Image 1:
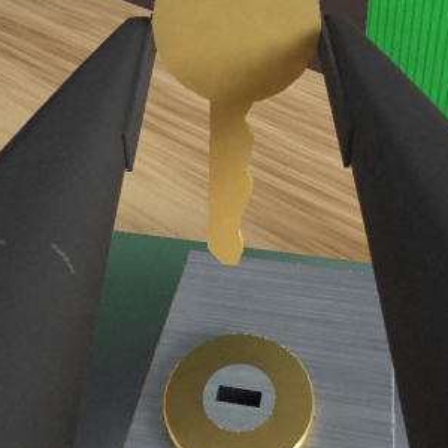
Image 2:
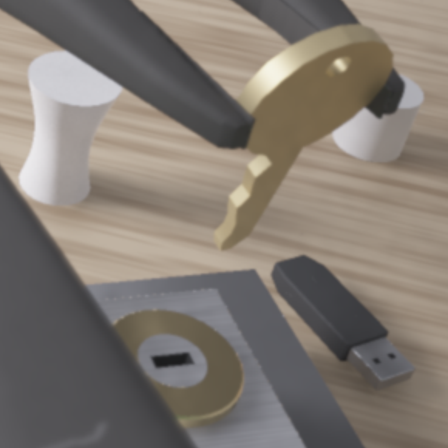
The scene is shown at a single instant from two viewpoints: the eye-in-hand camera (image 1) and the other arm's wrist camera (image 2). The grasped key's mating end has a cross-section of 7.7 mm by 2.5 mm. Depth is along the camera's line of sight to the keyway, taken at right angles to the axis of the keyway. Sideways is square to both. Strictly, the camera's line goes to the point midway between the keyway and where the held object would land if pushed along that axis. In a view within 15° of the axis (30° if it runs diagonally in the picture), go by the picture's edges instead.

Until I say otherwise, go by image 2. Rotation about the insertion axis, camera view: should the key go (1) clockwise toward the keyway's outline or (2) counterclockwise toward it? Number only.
1
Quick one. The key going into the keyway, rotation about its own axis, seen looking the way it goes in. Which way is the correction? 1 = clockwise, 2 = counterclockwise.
1
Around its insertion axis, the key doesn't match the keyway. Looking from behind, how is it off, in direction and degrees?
Counter-clockwise by 11.1°
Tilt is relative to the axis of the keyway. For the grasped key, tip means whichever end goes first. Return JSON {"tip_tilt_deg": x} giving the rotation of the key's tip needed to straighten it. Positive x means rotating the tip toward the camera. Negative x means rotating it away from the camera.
{"tip_tilt_deg": 10.4}
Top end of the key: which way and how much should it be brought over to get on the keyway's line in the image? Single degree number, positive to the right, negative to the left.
-7.6°
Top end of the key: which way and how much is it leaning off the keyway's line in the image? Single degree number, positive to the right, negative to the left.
7.6°
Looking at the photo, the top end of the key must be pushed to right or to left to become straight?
left
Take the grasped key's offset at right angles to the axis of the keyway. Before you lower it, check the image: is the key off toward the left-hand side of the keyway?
No
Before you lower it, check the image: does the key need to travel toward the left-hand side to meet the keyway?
Yes
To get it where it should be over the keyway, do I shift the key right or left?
left
